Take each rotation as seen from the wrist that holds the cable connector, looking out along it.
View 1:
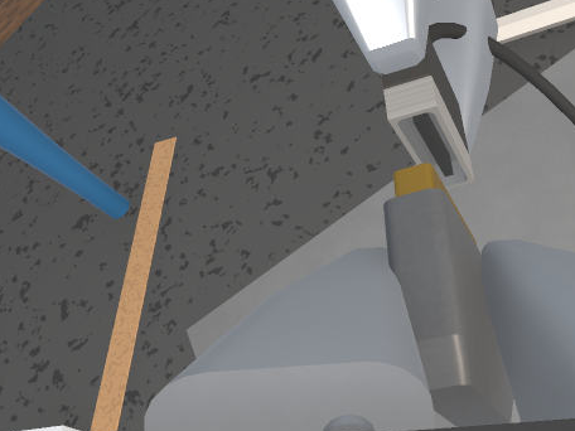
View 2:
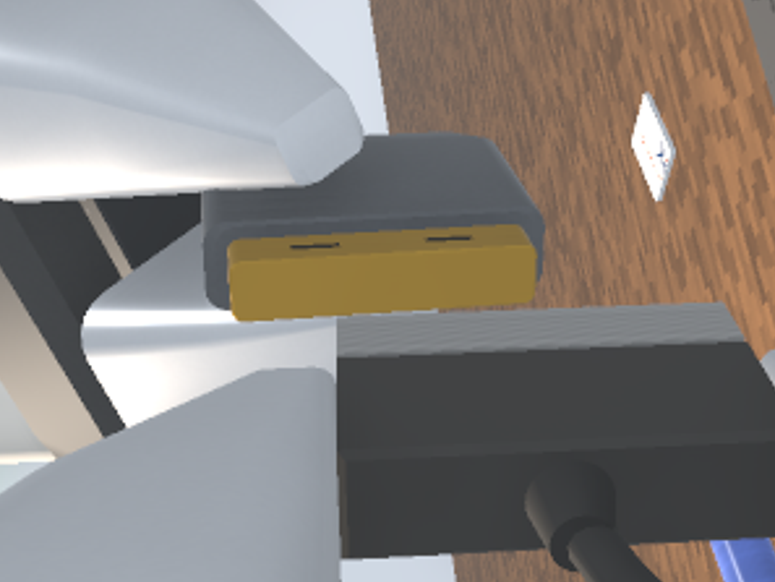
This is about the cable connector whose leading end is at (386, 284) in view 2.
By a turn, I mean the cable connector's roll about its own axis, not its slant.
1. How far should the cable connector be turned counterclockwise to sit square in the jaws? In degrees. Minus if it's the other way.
-22
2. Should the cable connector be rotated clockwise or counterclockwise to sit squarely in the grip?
clockwise
